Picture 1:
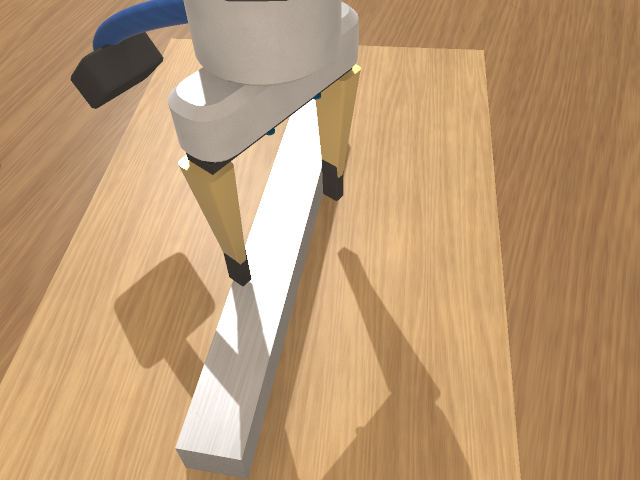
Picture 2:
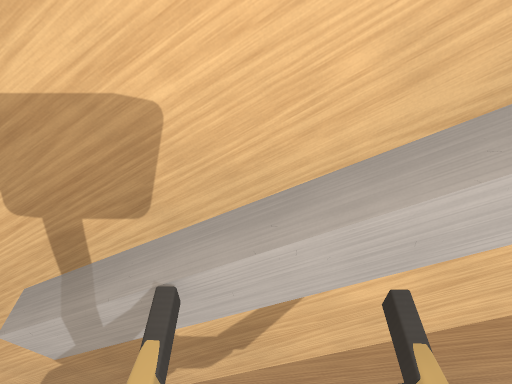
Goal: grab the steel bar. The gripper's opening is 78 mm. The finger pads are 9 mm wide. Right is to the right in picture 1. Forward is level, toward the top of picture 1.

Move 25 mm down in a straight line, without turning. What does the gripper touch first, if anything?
The steel bar
